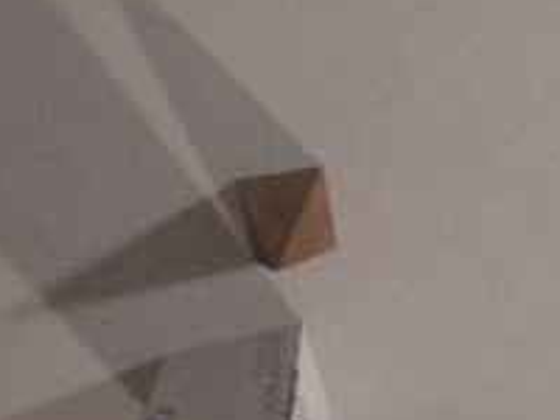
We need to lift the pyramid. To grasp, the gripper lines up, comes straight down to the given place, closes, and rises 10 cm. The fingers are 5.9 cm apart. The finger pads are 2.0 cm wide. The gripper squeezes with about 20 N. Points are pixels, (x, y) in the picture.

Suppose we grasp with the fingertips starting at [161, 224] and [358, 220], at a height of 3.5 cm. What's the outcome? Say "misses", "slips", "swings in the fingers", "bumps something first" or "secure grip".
secure grip
